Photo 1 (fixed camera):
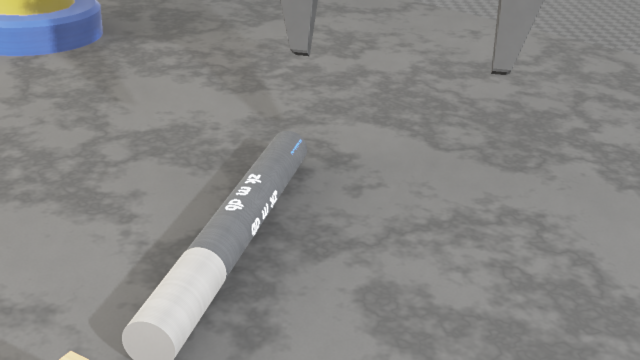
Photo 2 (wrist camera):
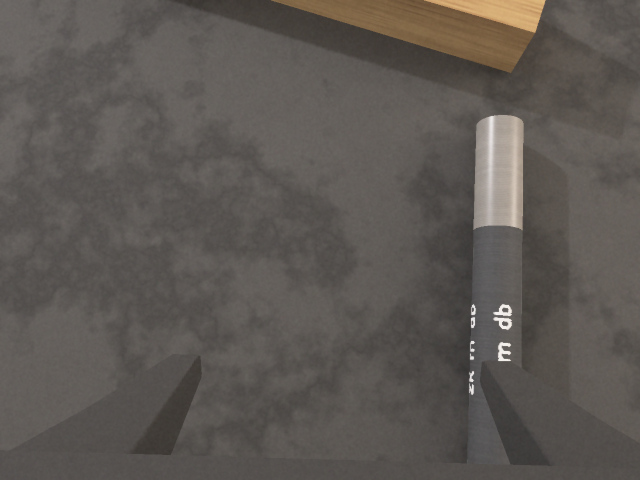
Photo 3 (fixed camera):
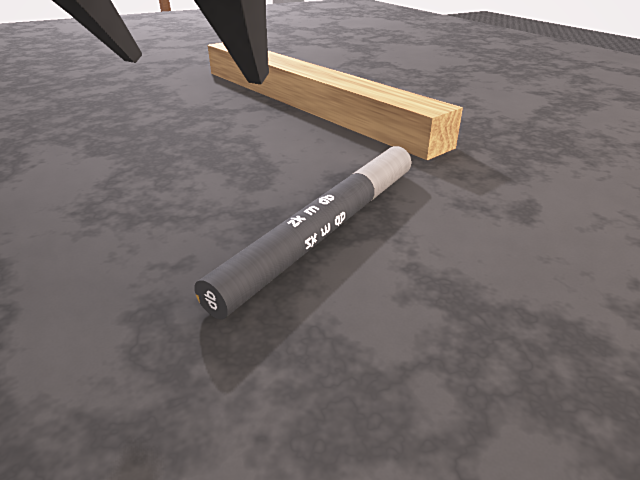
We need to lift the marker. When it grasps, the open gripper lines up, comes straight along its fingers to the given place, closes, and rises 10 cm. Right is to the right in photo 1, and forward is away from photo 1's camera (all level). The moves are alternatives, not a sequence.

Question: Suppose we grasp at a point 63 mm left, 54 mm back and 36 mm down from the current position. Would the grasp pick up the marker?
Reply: No.

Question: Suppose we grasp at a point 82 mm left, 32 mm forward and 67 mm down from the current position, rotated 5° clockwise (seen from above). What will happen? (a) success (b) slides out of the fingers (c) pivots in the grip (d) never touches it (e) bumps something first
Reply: e

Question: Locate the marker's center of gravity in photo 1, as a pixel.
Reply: (234, 225)

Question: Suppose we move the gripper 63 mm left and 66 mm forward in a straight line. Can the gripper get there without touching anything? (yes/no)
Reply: yes

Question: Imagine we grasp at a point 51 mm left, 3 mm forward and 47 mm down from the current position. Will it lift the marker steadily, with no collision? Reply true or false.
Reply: false

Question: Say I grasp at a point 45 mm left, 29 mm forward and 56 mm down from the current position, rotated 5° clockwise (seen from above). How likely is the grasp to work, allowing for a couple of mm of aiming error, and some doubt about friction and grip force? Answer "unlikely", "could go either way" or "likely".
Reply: could go either way

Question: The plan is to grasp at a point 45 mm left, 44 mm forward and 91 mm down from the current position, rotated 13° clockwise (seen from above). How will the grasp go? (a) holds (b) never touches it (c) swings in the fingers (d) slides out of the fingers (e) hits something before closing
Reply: e
